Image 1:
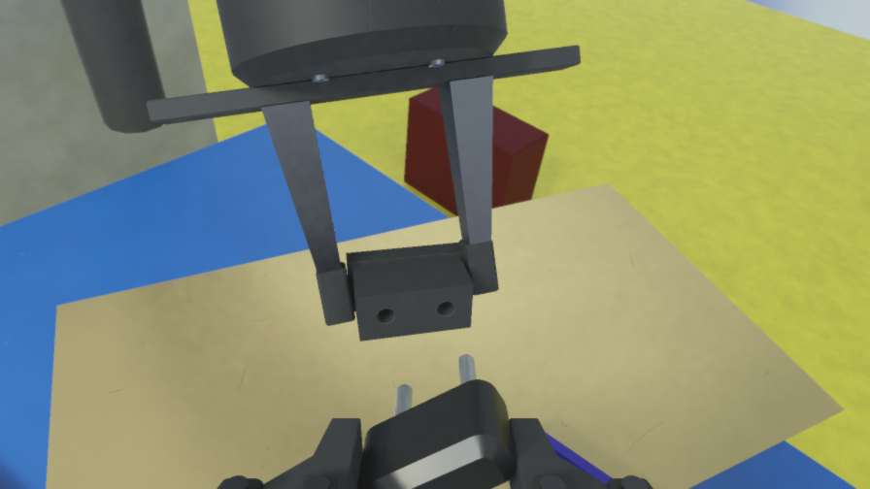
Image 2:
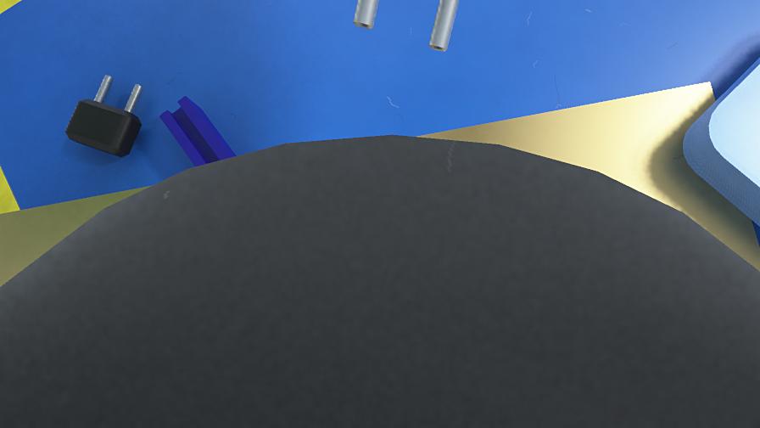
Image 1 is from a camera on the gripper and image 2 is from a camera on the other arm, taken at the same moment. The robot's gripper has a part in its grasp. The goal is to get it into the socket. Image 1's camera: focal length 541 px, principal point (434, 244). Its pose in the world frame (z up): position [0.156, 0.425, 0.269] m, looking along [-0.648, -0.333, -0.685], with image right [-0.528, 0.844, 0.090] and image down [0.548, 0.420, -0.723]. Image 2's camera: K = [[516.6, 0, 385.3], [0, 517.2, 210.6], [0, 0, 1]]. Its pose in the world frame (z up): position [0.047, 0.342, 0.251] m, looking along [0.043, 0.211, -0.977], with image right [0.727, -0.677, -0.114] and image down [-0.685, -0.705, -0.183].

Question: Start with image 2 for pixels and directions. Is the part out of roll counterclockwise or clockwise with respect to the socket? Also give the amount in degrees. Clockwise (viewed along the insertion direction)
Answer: 30° counterclockwise

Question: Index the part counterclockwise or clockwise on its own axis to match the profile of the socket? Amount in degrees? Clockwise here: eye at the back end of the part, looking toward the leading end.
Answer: 30° clockwise

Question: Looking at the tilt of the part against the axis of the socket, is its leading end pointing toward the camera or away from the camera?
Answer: Away

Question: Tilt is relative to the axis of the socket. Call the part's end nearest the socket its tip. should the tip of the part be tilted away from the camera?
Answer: no

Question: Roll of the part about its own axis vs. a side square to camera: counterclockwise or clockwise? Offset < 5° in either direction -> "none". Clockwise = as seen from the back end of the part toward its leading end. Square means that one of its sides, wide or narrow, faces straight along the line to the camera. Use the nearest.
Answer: Counterclockwise

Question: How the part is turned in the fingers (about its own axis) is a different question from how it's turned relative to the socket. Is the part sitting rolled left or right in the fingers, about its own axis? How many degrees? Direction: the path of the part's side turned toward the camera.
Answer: 30° right
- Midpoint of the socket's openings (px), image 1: (416, 313)
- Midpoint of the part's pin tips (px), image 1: (435, 375)
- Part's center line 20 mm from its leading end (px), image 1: (435, 427)
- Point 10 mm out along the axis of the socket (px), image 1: (422, 333)
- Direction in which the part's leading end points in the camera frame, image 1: [0.00, -0.39, 0.92]
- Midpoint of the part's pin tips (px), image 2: (401, 38)
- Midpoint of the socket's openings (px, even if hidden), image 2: (396, 162)
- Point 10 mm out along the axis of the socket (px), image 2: (398, 118)
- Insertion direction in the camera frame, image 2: [-0.04, 1.00, 0.06]
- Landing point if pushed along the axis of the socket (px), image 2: (396, 162)
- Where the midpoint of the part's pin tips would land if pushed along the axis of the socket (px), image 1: (416, 313)
